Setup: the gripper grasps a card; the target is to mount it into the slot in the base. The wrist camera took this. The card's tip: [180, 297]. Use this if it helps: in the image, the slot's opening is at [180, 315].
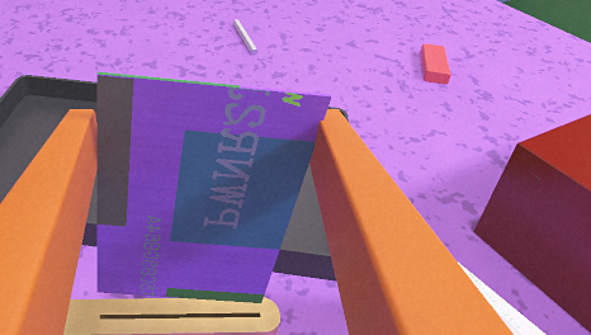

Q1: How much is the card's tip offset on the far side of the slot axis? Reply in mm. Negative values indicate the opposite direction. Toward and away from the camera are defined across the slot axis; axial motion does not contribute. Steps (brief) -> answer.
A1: Tip at [180, 297], slot at [180, 315]
Gap along the axis ≈ 10.9 mm
Pushed straight in, it lands at [180, 316]
Its miss has a component of 0.2 px to the near side
Scale that way ≈ 2.69 px/mm
Offset = 0.2 / 2.69 = 0.1 mm
=> -0.1
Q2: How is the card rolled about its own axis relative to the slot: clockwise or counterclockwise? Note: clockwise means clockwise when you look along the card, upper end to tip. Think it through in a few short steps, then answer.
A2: Across its tip, its midline runs from [101, 291] to [257, 302]
Matched to the slot, that would run from [101, 293] to [256, 300]
So it's rolled about 2° clockwise
=> Clockwise
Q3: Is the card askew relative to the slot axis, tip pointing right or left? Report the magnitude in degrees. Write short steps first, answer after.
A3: Tip at [180, 297]
50 mm back along its center line: [197, 192]
If it were straight, that would be at [180, 187]
The difference has a component of 17.3 px right
At about 3.69 px/mm, that's 17.3 / 3.69 = 4.7 mm
Its upper end leans asin(4.7 / 50) = 5° that way, so its tip points left
=> 5° left
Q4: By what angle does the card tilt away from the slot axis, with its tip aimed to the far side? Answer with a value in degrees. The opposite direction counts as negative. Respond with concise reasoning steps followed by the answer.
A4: If it were straight, the card would be seen about 34° from end-on
It's seen about 32° from end-on
Its upper end leans 34 - 32 = 2° to the near side, so its tip points to the far side
=> 2
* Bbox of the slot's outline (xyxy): [101, 312, 258, 319]
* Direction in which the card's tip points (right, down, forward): [-0.12, 0.79, 0.60]
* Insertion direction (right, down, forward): [-0.02, 0.81, 0.58]
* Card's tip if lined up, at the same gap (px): [180, 296]
